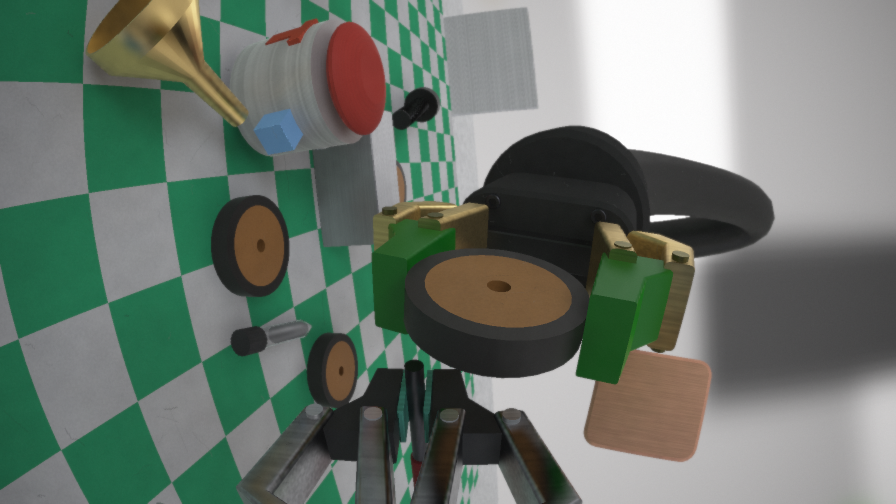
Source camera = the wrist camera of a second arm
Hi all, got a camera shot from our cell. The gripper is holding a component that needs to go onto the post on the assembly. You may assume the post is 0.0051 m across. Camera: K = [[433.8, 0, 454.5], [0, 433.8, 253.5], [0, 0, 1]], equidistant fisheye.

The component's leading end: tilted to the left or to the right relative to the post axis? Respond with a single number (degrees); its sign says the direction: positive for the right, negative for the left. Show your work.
Leading end at (493, 322)
10 mm back along its center line: (499, 284)
If it were straight, that would be at (495, 284)
The difference has a component of 3.9 px to the right
At about 4.51 px/mm, that's 3.9 / 4.51 = 0.9 mm
Its rear end leans asin(0.9 / 10) = 5° that way, so its leading end points to the left
Answer: -5
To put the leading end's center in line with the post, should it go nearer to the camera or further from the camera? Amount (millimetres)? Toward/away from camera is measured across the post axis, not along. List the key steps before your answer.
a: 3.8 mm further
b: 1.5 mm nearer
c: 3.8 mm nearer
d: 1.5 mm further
Leading end at (493, 322), post at (413, 365)
Gap along the axis ≈ 15.9 mm
Pushed straight on, it lands at (490, 374)
Its miss has a component of 9.6 px nearer to the camera
Scale that way ≈ 2.5 px/mm
Offset = 9.6 / 2.5 = 3.8 mm
Answer: a
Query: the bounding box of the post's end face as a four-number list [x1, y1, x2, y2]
[404, 359, 423, 371]
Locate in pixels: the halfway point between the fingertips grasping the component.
(490, 317)
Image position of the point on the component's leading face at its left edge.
(403, 316)
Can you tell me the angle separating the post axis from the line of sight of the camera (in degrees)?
51 degrees
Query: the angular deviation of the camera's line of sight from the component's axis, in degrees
58 degrees
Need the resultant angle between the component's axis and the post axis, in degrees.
5 degrees
